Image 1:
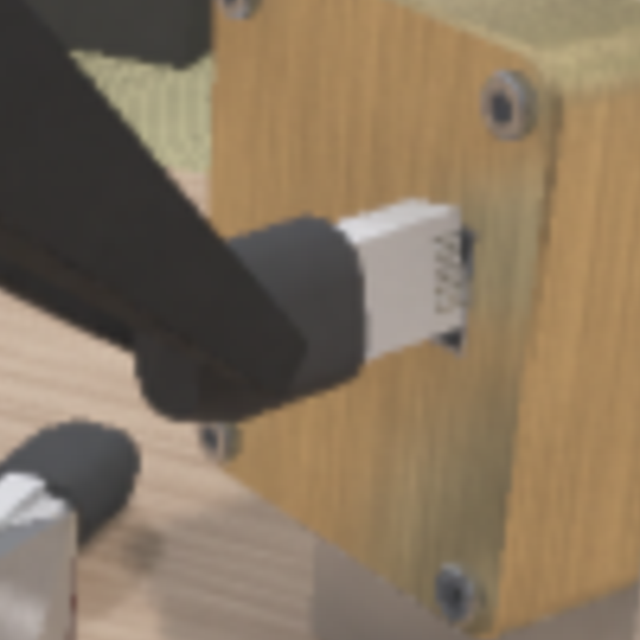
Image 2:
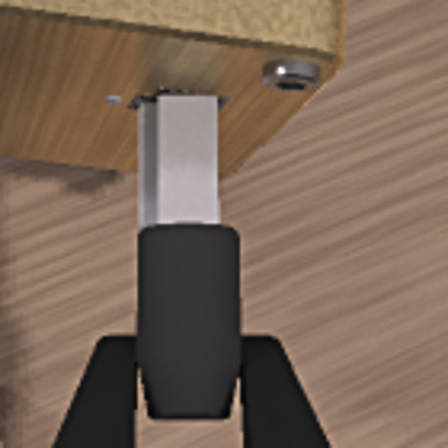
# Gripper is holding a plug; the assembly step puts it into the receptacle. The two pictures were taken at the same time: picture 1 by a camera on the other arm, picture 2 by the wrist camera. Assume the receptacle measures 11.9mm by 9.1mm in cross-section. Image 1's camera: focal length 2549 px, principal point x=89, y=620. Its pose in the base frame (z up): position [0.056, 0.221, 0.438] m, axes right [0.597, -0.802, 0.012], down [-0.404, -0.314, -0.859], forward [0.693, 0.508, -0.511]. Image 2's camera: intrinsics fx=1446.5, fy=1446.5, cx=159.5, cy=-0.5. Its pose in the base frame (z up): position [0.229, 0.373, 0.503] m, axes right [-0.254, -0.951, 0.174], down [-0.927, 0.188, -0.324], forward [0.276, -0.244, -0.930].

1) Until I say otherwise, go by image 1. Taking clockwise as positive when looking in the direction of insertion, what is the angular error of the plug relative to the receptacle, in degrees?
-10°
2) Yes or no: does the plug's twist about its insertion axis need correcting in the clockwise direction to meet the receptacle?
Yes
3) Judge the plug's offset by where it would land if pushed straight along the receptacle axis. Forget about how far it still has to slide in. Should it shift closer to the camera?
No
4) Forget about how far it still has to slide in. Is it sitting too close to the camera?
Yes
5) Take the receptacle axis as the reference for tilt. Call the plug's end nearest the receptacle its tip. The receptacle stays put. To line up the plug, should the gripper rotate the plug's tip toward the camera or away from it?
Rotate the tip 4° toward the camera.
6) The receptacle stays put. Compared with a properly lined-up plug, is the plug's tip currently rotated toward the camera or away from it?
The tip is rotated 4° away from the camera.
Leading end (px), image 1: x=439, y=261
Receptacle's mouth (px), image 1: x=442, y=281
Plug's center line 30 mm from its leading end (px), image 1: x=206, y=339
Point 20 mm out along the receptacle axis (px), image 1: x=279, y=325
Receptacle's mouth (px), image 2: x=184, y=108
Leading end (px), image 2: x=187, y=107
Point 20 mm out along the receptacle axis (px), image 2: x=170, y=276
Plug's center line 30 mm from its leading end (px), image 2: x=188, y=370
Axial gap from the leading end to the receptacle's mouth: 0.5 mm
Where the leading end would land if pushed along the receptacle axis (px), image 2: x=187, y=103
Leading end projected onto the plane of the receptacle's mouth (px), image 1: x=443, y=260
